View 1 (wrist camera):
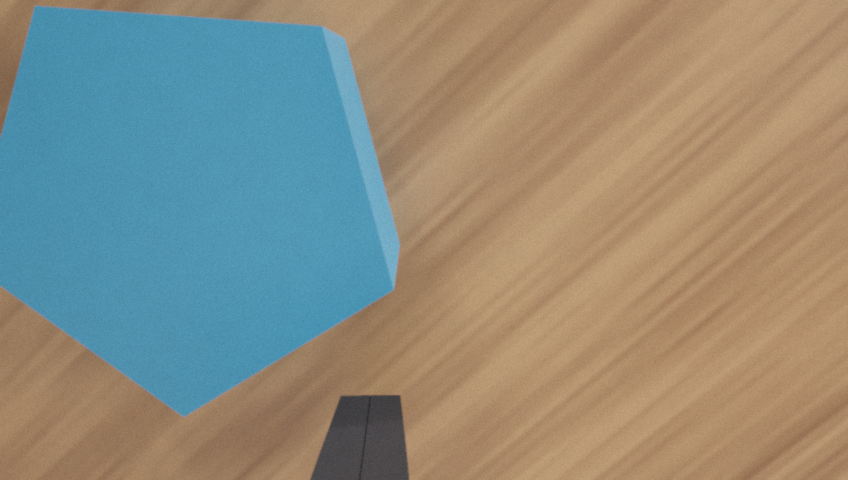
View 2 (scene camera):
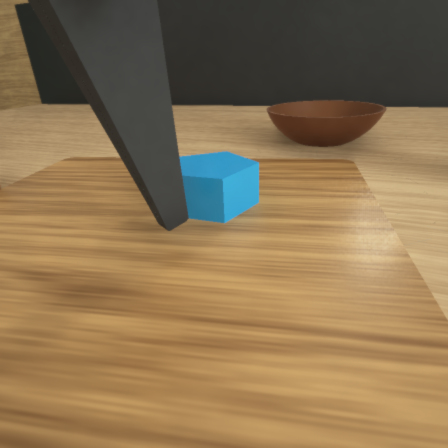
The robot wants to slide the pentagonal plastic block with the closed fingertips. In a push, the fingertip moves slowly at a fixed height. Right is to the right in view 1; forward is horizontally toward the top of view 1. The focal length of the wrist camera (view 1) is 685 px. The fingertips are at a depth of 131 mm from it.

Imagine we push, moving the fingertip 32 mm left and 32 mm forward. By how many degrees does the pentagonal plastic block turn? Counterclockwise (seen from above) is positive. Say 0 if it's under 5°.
-30

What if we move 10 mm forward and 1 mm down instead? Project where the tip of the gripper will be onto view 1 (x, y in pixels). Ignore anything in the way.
(372, 367)

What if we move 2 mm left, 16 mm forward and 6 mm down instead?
(362, 331)
